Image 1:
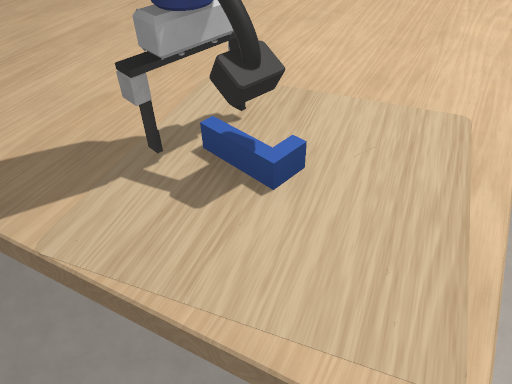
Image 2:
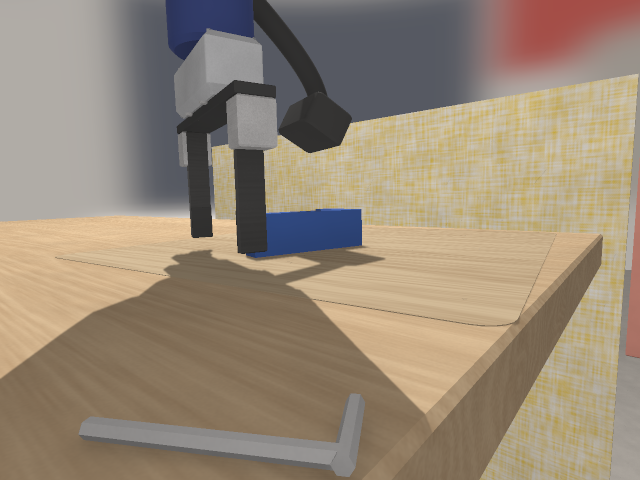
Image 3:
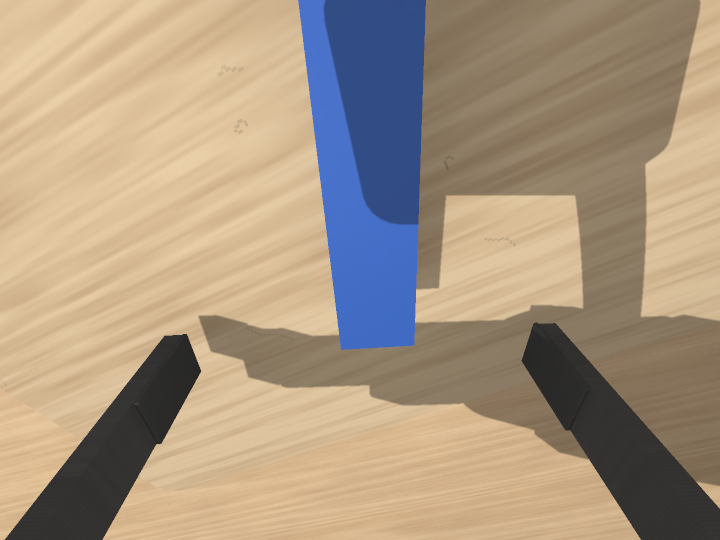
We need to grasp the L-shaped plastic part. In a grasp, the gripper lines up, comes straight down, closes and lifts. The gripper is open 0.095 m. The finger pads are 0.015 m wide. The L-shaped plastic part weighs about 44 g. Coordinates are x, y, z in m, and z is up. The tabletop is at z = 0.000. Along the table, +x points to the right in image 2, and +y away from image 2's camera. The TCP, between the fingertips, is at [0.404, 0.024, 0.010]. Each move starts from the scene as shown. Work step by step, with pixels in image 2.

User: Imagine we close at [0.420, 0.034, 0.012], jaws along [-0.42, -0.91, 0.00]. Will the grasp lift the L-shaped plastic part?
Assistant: Open fingertips: [199, 246] and [285, 230]
Their height above the table: 0.012 m
Way in: clear.
The fingers overlap it by 0.016 m from their tips.
They meet a corner or a slope.
That's too steep for friction to hold.
Answer: No.

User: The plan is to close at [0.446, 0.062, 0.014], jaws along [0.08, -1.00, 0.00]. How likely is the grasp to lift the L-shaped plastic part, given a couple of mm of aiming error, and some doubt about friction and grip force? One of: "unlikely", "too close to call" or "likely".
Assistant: Open fingertips: [291, 224] and [293, 236]
Their height above the table: 0.014 m
Way in: clear.
The fingers overlap it by 0.013 m from their tips.
Width at the pads: 0.020 m
Once gripped, the pads press on it head-on.
Weight: about 44 g
Center of mass: [313, 229], 0.021 m horizontally from the middle of where it's gripped
The pads can hold that.
Answer: likely
